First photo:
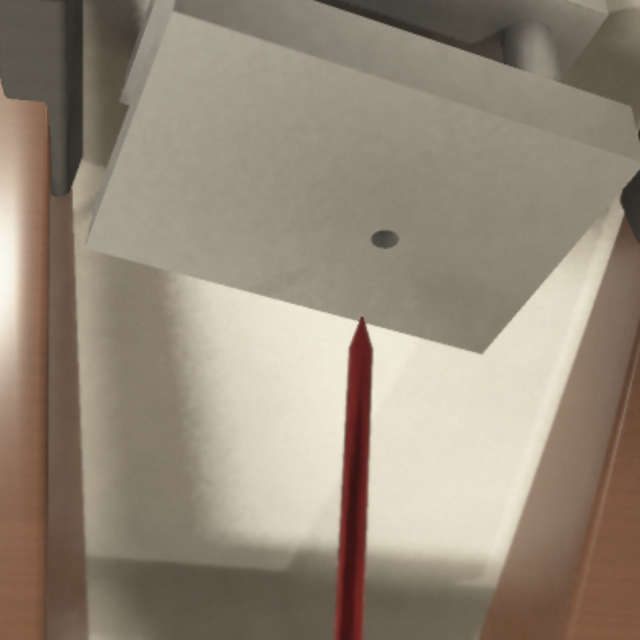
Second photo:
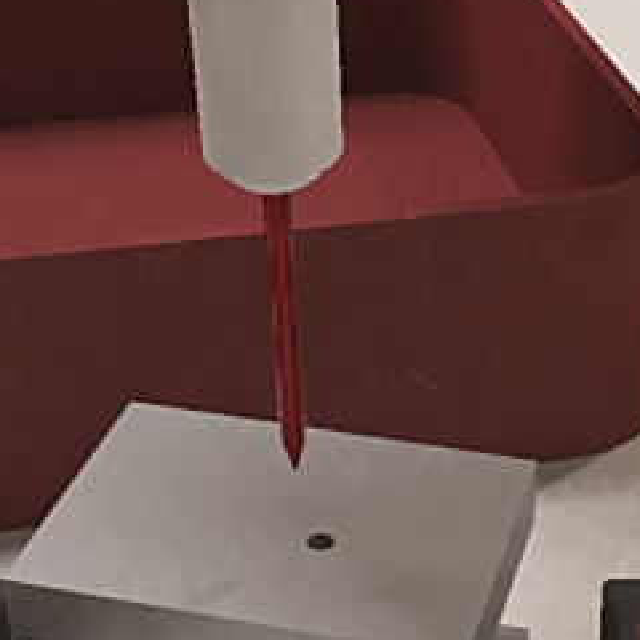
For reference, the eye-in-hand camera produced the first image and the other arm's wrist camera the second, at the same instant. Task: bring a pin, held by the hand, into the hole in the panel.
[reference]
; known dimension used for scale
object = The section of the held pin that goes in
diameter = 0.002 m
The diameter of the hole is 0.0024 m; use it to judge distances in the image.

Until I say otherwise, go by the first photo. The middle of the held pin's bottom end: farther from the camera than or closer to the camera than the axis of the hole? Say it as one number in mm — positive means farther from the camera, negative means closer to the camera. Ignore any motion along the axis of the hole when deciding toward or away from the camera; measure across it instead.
0.6
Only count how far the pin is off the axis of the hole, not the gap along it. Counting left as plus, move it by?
-1.9 mm
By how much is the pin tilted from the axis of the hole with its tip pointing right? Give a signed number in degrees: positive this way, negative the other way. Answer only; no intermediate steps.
2
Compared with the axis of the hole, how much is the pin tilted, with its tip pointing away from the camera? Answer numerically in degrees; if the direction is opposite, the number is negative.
-4
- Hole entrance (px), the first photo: [384, 239]
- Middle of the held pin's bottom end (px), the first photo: [362, 317]
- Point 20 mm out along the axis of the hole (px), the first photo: [387, 440]
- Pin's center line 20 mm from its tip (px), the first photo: [352, 555]
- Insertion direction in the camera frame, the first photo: [0.04, -0.70, 0.71]
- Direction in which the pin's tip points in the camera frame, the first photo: [0.06, -0.75, 0.66]
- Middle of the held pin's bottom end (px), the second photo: [295, 468]
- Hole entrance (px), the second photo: [320, 541]
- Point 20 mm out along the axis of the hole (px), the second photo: [314, 339]
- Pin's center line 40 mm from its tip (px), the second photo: [264, 20]
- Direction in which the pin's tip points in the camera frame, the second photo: [0.03, 0.79, 0.61]
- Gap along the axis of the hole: 8.1 mm
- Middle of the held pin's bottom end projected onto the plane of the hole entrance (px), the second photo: [298, 547]
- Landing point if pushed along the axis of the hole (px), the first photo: [362, 243]
